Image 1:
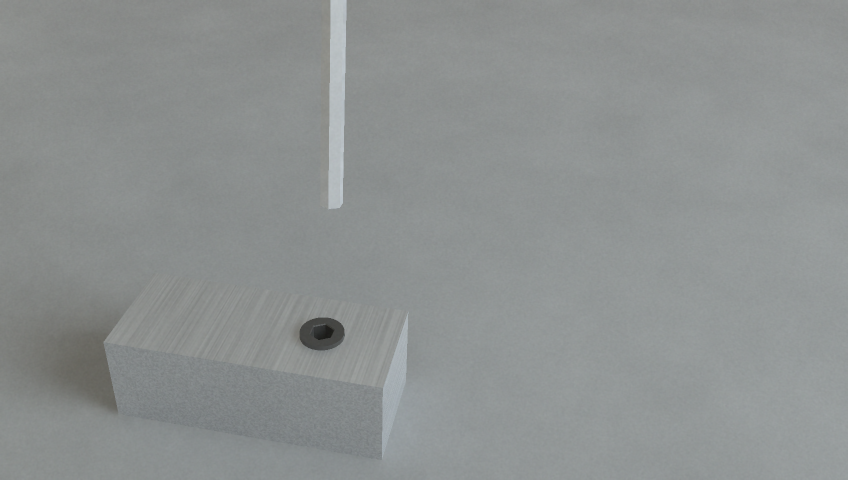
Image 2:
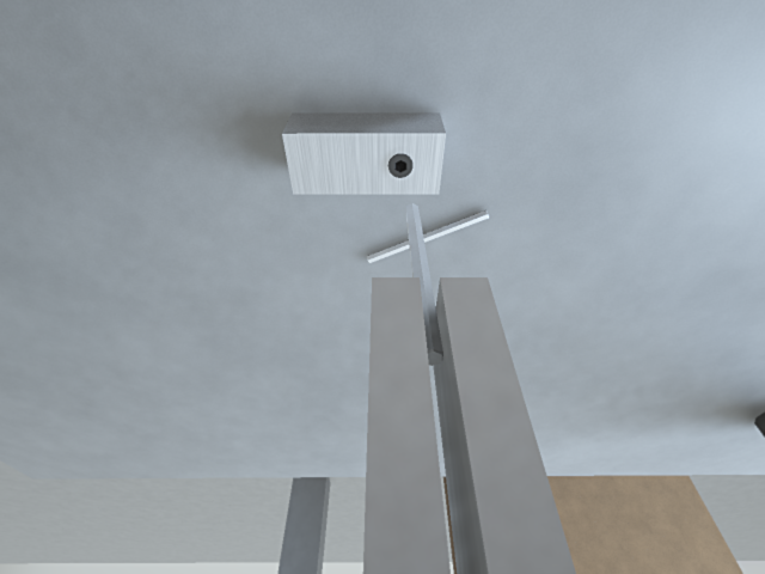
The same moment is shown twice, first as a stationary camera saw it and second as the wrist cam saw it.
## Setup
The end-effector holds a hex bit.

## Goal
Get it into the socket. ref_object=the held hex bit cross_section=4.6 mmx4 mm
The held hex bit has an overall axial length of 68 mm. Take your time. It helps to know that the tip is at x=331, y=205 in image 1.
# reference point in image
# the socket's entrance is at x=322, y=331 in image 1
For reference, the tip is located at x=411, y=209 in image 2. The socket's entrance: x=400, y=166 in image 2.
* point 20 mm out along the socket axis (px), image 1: x=319, y=257
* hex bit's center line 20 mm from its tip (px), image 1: x=332, y=109
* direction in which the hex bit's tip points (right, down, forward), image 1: [-0.06, 0.89, 0.45]
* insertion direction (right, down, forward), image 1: [-0.04, 0.82, 0.57]
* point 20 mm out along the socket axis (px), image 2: x=402, y=192
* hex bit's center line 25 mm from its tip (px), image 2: x=416, y=246
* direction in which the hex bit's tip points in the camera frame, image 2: [0.01, -0.58, 0.81]
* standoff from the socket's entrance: 33 mm
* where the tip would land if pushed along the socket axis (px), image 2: x=407, y=164
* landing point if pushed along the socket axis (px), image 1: x=334, y=330
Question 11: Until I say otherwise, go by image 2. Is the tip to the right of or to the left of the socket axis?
right
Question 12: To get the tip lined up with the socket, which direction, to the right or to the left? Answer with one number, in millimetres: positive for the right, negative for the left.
-3
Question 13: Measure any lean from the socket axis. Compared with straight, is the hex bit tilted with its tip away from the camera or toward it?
It's tilted with its tip away from the camera.
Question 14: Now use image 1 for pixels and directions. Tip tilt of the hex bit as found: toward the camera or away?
As found, the tip is tilted 8° toward the camera.
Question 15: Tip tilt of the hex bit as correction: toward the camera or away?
As correction, the tip should be tilted 8° away from the camera.
